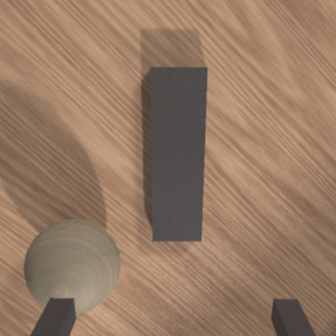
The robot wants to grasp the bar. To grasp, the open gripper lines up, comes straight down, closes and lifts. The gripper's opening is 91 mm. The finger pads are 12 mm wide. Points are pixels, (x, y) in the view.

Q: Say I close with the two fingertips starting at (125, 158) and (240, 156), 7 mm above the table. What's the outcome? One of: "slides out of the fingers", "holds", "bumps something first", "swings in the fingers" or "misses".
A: holds
